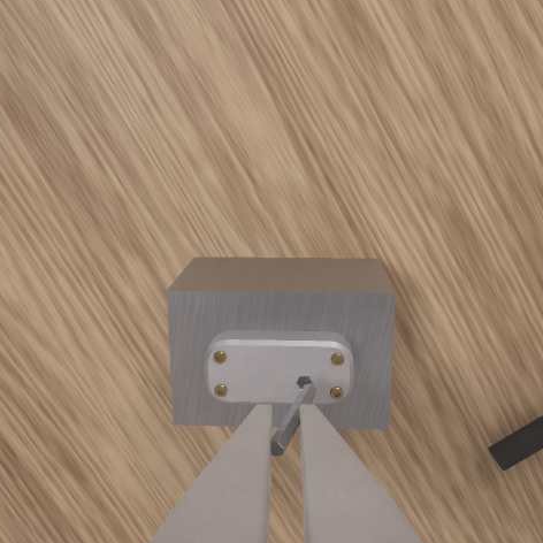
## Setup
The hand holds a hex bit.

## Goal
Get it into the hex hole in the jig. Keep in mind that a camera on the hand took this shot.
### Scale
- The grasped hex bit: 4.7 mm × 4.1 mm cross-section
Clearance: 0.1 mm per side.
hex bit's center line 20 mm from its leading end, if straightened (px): x=310, y=423
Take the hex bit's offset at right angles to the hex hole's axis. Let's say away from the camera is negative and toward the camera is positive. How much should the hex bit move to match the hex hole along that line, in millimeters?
-3.1 mm
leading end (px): x=309, y=389
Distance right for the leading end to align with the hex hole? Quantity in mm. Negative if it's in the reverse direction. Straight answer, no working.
-1.8
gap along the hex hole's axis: 10.5 mm
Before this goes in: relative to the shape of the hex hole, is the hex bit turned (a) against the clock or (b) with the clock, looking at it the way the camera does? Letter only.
a
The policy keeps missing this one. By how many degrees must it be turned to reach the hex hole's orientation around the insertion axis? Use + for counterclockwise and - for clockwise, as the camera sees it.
-16°
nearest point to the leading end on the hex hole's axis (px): x=304, y=398
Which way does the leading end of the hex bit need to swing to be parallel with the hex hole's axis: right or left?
left
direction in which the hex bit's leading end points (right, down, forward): [0.30, -0.21, 0.93]
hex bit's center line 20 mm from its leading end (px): x=292, y=421
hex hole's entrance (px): x=304, y=383
